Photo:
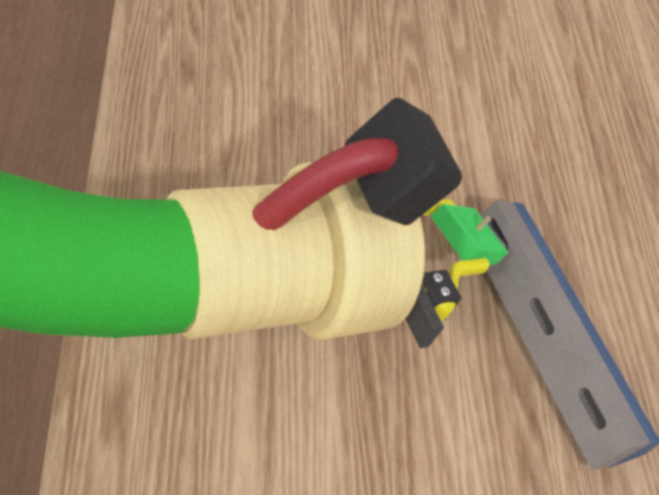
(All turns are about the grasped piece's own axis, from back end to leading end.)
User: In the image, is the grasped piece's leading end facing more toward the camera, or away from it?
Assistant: away
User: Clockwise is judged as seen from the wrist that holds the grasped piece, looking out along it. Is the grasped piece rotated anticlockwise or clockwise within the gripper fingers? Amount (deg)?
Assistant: 3.4 deg anticlockwise
